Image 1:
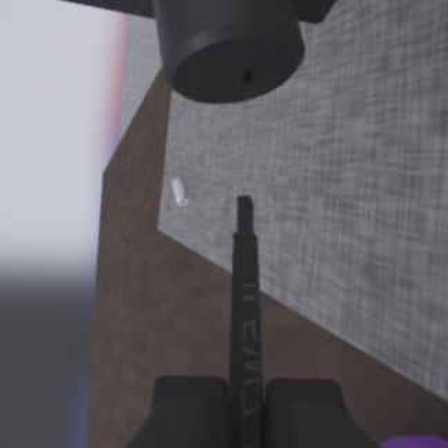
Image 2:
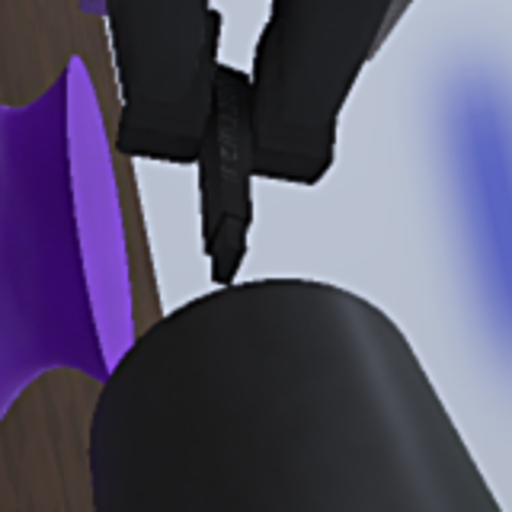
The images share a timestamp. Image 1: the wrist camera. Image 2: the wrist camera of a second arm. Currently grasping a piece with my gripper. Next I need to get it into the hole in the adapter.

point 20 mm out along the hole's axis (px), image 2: [182, 297]
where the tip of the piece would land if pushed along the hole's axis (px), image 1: [223, 77]
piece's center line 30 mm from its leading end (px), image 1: [246, 391]
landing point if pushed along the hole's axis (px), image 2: [282, 423]
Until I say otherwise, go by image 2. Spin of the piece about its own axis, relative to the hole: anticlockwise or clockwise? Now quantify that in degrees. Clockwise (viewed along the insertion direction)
anticlockwise, 23°
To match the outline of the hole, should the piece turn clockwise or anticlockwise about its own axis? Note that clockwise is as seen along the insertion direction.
clockwise
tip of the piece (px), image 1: [245, 198]
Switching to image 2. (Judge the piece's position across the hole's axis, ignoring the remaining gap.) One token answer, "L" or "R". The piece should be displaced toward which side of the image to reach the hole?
L
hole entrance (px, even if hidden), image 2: [217, 434]
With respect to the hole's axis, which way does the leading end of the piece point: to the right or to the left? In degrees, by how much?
left, 8°
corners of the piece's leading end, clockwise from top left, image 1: [237, 195], [250, 194], [253, 201], [241, 202]
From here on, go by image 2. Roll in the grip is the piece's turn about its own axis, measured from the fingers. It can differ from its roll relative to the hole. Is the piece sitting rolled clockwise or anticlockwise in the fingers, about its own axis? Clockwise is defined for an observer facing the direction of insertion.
anticlockwise
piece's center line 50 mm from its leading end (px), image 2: [221, 97]
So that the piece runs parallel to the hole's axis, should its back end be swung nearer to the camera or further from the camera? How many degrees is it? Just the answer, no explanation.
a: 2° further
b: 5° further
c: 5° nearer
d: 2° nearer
c
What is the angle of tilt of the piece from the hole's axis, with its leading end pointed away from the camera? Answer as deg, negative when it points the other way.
-5
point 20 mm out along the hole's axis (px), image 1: [269, 173]
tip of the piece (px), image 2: [229, 266]
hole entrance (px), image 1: [249, 77]
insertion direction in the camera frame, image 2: [0.20, 0.29, -0.94]
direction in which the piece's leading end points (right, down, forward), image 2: [0.04, 0.24, -0.97]
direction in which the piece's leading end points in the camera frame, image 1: [0.02, -0.93, 0.36]
